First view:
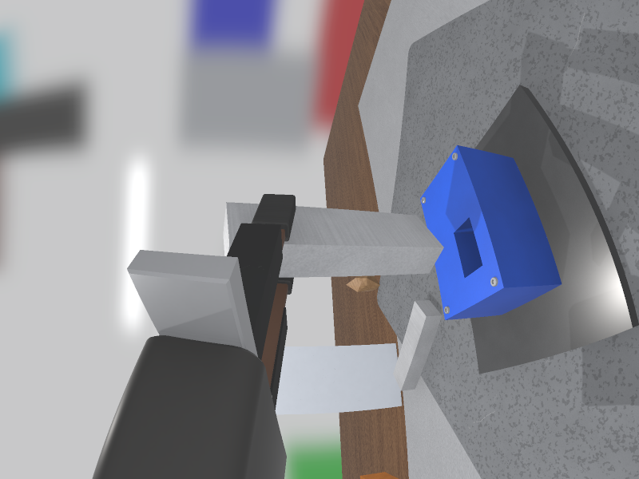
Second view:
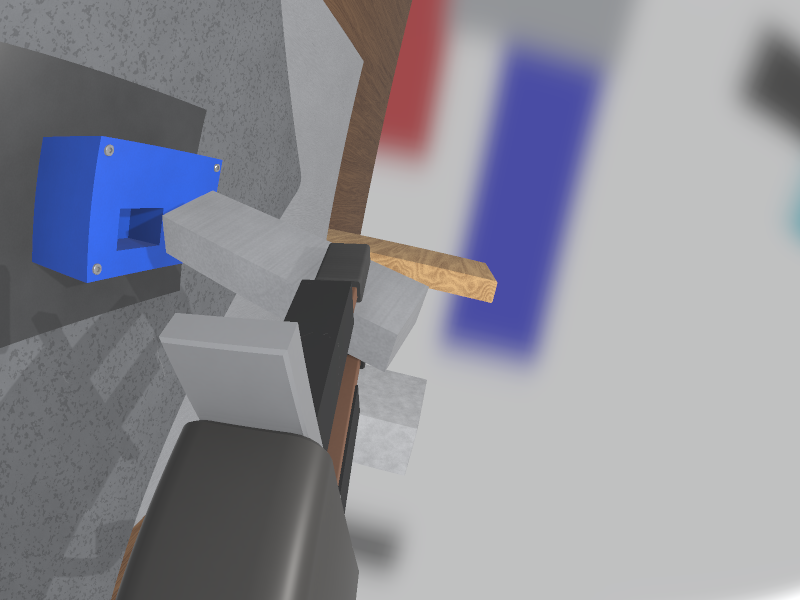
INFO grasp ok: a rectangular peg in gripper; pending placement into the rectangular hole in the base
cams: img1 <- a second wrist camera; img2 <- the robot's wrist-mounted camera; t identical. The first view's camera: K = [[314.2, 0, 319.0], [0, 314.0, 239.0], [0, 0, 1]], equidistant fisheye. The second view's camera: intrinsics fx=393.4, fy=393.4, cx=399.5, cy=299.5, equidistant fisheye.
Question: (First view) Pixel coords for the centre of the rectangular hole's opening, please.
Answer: (467, 247)
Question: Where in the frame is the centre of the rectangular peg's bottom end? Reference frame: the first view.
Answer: (422, 243)
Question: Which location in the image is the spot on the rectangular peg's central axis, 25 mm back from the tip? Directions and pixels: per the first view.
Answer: (388, 242)
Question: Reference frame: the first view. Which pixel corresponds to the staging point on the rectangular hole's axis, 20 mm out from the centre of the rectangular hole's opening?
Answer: (439, 246)
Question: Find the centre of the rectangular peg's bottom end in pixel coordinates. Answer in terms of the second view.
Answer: (189, 220)
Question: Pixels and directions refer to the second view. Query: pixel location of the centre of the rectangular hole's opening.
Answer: (140, 228)
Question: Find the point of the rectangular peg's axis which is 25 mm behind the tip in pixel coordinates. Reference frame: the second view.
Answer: (226, 239)
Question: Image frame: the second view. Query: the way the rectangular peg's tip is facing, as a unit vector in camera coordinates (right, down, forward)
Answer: [-0.89, -0.42, 0.16]
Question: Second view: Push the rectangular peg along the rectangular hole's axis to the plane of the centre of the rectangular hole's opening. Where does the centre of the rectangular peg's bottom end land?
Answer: (150, 213)
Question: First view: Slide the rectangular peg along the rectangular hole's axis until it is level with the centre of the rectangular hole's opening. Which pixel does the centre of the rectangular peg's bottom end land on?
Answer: (459, 245)
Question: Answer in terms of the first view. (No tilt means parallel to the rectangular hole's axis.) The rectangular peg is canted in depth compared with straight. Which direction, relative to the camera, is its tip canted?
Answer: Away from the camera
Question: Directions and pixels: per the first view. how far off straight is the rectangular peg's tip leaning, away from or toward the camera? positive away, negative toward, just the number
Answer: +12.5°
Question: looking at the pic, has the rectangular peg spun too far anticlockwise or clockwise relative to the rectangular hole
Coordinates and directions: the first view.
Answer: anticlockwise
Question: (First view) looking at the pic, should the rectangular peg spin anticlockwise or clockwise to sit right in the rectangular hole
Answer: clockwise
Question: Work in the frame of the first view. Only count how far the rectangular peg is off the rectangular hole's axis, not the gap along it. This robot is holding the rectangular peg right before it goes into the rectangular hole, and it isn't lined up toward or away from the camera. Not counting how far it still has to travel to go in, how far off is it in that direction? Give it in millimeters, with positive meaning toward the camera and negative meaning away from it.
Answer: -9.0 mm
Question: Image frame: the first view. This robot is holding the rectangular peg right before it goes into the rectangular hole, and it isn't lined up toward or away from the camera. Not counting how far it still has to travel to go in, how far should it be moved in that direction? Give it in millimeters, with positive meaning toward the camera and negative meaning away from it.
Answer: +9.0 mm
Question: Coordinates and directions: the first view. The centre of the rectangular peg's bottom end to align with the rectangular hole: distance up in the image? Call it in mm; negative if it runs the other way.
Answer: -1.5
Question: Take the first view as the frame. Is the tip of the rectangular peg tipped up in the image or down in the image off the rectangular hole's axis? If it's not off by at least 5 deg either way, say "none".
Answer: none
